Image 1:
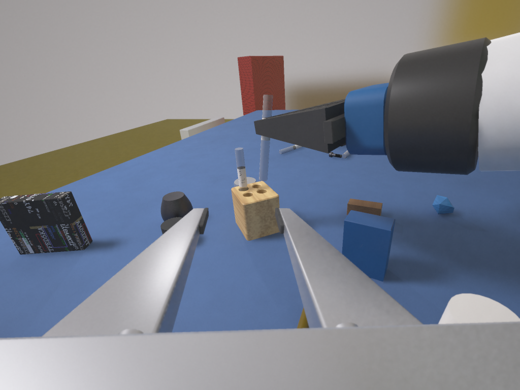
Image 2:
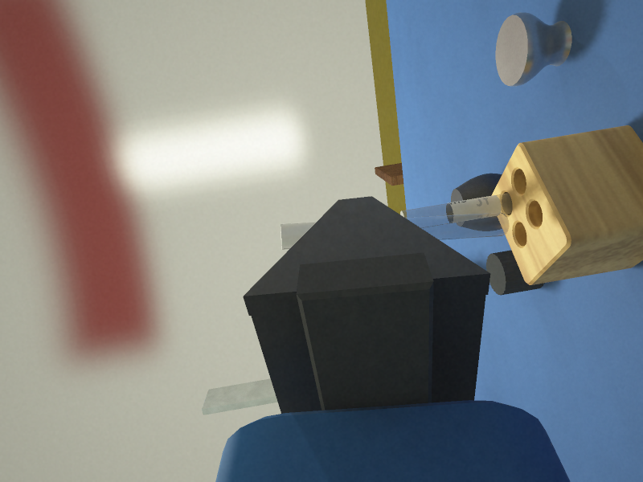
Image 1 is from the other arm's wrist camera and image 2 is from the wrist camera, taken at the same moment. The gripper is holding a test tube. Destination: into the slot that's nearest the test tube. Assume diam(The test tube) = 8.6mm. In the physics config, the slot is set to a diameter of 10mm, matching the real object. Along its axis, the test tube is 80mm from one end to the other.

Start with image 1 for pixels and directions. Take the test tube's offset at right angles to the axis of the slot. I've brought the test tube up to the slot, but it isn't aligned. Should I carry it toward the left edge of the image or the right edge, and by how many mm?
The left edge, 2.2 mm

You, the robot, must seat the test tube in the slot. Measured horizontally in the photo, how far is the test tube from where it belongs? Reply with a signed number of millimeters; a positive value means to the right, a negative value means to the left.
+2.2 mm

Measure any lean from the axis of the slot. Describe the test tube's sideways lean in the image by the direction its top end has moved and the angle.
Right, 8°

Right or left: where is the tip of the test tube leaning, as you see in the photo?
left

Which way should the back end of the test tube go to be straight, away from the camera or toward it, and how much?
Toward the camera, 5 degrees.

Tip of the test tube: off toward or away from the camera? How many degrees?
Toward, 5°

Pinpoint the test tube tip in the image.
(263, 179)

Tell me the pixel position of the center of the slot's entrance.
(261, 191)

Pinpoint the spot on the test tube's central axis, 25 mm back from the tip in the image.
(264, 155)

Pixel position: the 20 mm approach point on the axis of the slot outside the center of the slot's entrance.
(260, 173)

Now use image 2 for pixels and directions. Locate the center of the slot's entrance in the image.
(533, 214)

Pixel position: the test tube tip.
(502, 224)

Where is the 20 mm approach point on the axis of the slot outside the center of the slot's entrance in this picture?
(481, 223)

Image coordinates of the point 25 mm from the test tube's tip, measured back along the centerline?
(437, 227)

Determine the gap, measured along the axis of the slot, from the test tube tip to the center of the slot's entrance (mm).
13.2

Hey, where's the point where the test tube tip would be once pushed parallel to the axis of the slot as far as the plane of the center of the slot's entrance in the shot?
(538, 218)

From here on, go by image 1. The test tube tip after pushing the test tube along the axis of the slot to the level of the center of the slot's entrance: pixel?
(264, 191)

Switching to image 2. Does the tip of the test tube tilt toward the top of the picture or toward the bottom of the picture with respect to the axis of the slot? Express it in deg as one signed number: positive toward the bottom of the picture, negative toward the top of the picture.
6

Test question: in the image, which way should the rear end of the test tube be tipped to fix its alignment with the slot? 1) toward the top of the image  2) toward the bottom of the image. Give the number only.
2
